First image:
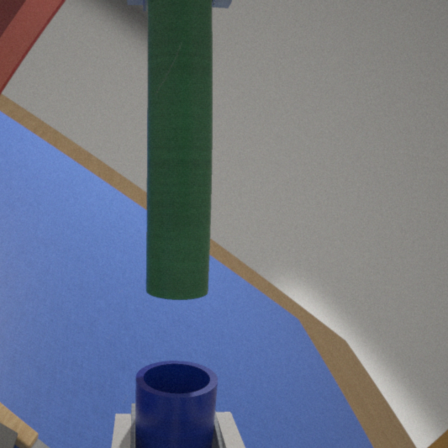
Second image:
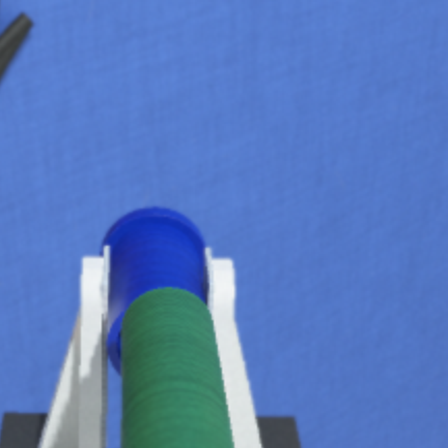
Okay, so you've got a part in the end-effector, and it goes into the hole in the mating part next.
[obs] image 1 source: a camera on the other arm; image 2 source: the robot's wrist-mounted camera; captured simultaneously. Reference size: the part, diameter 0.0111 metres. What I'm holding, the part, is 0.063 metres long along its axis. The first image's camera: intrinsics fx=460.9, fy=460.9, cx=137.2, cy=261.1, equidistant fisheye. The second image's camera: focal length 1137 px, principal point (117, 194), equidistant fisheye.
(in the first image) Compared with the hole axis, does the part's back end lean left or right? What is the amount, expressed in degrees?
0°
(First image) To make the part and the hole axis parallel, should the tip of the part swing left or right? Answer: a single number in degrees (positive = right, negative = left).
0
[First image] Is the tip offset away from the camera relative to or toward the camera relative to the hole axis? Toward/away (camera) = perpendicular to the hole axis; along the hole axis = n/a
away
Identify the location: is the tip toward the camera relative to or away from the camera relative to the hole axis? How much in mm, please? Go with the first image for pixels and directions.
away, 9 mm
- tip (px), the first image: (177, 290)
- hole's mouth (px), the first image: (176, 377)
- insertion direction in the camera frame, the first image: [-0.01, 0.98, 0.22]
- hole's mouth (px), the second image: (159, 345)
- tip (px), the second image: (167, 329)
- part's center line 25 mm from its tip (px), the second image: (176, 438)
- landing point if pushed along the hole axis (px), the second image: (164, 286)
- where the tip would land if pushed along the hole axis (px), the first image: (174, 357)
